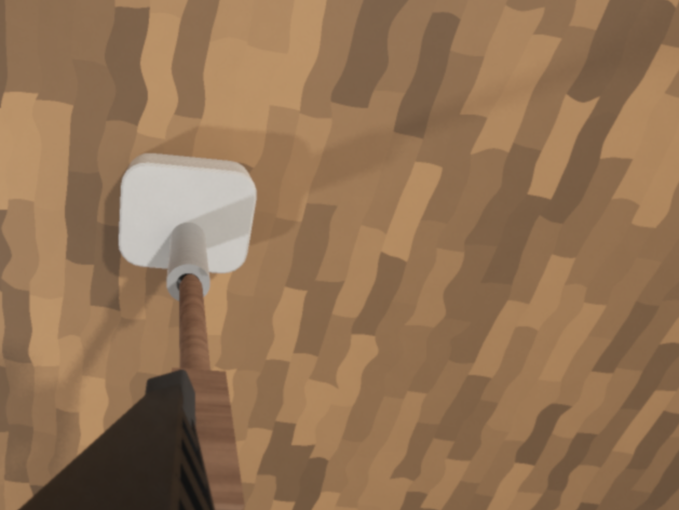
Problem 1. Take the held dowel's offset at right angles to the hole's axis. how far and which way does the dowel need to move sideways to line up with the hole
0.7 mm left
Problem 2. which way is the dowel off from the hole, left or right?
right
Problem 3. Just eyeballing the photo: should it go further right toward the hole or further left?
It should go further left.
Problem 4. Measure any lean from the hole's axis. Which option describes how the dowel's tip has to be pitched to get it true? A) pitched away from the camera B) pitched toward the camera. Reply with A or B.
A
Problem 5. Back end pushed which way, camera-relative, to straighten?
Toward the camera.
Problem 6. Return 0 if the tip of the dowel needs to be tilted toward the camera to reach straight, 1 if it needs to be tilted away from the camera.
1
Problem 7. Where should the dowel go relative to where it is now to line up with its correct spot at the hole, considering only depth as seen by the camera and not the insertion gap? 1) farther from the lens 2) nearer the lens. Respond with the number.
1
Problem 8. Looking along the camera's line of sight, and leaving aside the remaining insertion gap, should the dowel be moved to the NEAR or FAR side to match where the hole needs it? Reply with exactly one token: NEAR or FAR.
FAR
